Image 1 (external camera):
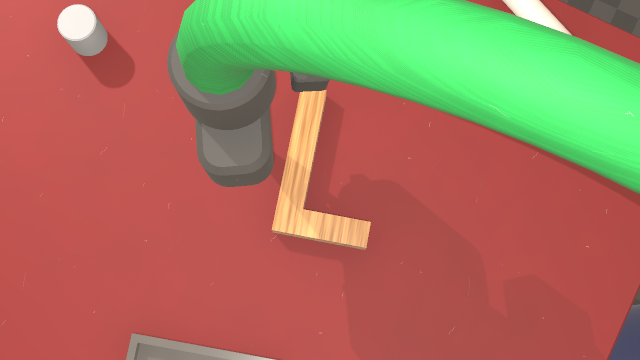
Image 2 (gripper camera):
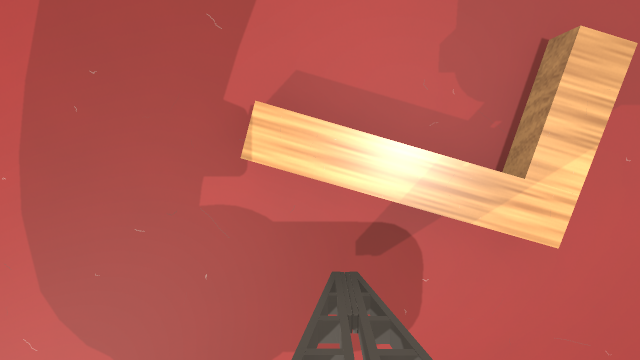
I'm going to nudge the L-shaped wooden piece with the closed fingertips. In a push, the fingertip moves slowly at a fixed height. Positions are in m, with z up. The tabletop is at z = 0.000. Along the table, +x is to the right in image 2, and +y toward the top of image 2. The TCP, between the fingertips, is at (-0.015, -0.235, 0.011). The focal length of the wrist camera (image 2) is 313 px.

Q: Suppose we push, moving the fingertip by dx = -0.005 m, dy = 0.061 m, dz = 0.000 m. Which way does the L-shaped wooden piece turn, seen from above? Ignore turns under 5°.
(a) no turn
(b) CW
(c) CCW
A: b

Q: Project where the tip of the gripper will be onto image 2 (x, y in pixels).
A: (331, 122)

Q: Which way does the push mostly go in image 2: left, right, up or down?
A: up

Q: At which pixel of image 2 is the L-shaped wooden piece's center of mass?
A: (453, 156)

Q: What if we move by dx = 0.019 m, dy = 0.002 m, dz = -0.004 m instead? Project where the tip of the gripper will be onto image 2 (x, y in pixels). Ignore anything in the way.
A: (390, 269)

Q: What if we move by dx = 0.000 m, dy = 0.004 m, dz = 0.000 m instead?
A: (344, 268)

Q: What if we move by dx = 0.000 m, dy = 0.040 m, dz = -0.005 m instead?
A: (344, 178)

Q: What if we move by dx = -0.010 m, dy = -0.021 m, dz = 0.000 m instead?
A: (318, 329)
